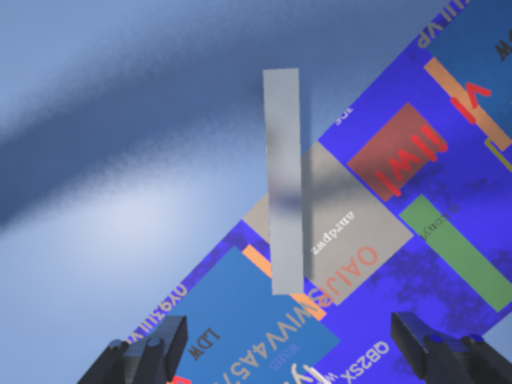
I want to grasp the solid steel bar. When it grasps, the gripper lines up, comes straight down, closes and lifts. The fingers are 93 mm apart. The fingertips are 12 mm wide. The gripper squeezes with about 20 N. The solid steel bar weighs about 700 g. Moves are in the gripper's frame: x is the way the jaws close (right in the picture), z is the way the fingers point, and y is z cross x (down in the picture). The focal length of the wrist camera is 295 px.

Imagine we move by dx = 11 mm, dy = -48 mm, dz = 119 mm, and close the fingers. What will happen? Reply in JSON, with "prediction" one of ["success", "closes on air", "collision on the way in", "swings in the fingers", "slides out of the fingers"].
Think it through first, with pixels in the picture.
Open fingertips: (232, 185) and (344, 182)
Their height above the table: 7 mm
Way in: clear.
The fingers overlap it by 11 mm from their tips.
Width at the pads: 26 mm
Once gripped, the pads press on it head-on.
Weight: about 700 g
Center of mass: (283, 187), 2 mm horizontally from the middle of where it's gripped
The pads can hold that.
Answer: {"prediction": "success"}

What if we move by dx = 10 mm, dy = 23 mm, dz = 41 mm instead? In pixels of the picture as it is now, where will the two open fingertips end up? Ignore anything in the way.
(223, 319) and (376, 316)

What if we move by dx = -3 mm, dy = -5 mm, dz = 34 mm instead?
(196, 282) and (360, 279)

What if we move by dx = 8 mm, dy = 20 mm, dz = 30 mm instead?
(217, 326) and (381, 323)
